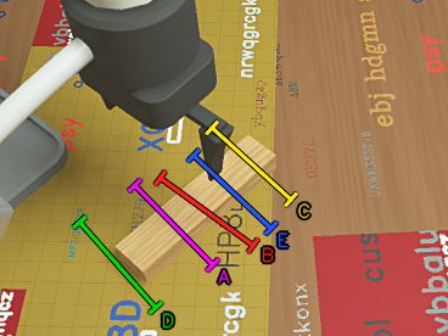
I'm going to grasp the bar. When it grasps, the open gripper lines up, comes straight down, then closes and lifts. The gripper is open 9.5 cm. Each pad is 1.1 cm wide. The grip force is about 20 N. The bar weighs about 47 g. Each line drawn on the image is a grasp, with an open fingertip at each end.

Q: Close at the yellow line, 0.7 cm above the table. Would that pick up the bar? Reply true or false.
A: true
